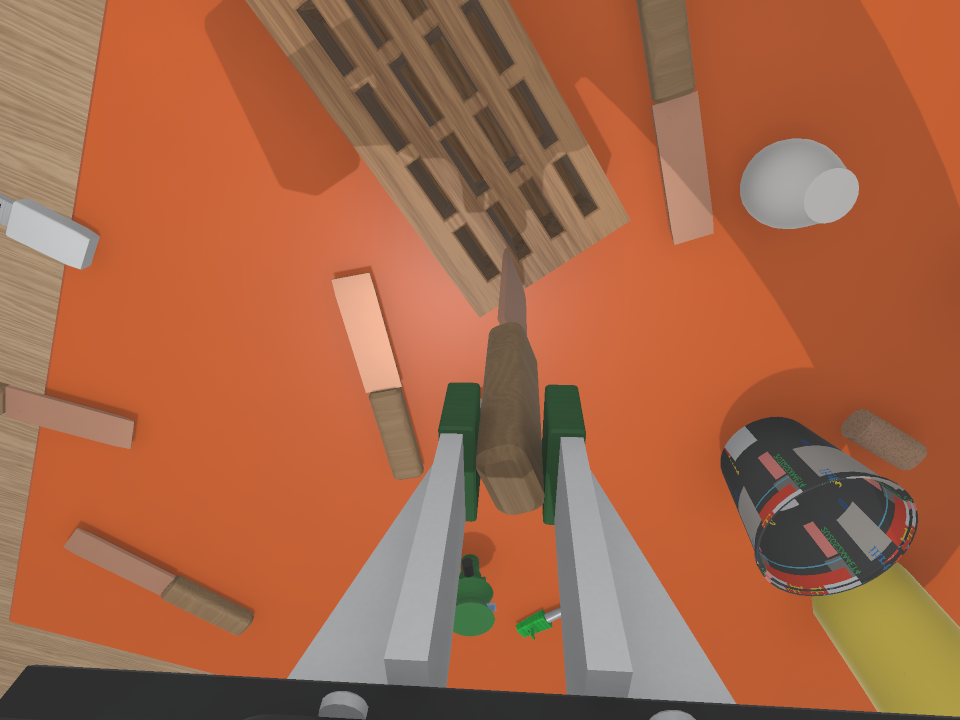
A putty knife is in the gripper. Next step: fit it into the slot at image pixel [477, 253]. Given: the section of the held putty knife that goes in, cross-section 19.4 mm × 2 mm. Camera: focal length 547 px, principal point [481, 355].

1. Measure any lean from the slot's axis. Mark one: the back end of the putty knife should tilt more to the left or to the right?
right

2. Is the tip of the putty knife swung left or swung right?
It's swung right.

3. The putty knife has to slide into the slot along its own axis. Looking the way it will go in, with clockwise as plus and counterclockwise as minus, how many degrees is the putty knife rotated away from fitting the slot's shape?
+12°

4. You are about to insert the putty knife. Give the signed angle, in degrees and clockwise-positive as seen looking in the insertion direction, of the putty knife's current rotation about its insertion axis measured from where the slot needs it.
+12°

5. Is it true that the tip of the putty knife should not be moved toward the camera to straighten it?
Yes

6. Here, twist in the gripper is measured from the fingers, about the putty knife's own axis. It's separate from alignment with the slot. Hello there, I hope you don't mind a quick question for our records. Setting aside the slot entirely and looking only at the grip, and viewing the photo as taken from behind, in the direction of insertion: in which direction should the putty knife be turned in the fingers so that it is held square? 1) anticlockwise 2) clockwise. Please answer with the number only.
2

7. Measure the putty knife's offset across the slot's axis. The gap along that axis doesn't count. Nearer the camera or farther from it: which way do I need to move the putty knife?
Nearer the camera.

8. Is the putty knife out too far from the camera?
Yes

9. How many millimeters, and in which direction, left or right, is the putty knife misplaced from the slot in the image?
13.1 mm, right

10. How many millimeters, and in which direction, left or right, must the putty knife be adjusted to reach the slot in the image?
13.1 mm, left

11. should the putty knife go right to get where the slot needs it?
no
